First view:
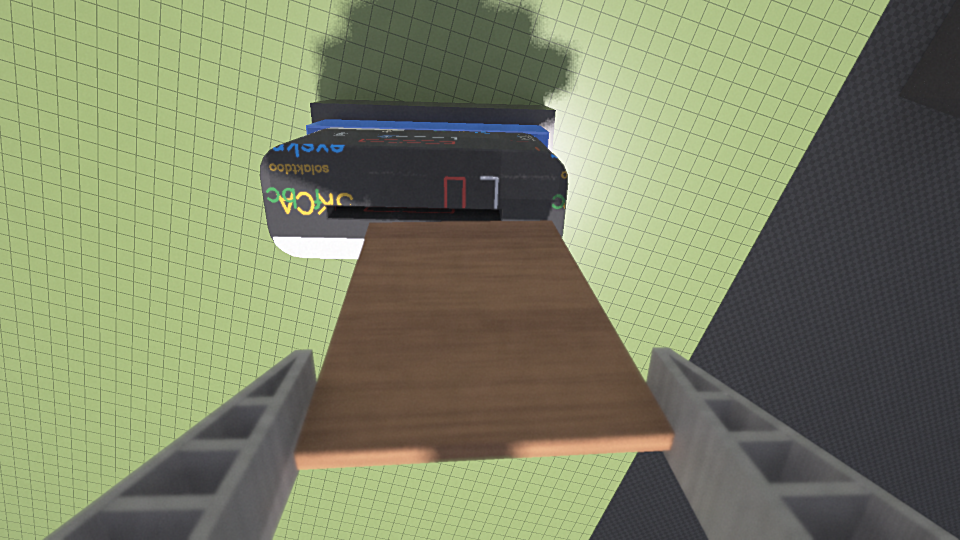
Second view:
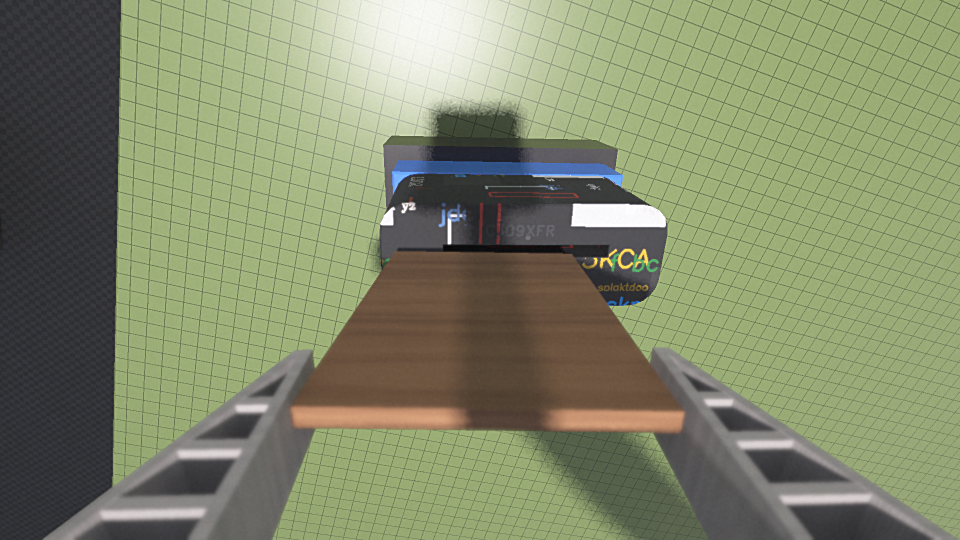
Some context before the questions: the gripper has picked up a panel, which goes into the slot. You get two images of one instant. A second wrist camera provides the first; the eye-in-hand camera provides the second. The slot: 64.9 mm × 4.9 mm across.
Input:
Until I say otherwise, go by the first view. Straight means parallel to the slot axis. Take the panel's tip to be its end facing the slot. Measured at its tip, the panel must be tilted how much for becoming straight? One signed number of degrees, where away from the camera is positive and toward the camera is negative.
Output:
+4°
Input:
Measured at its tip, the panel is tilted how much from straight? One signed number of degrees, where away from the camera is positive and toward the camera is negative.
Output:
-4°
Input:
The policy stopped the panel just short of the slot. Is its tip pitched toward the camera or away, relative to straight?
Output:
Its tip is pitched toward the camera.
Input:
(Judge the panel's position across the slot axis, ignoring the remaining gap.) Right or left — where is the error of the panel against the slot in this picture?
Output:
Right
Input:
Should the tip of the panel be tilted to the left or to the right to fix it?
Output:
The tip should be tilted to the right.
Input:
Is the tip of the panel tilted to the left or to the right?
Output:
The tip is tilted to the left.
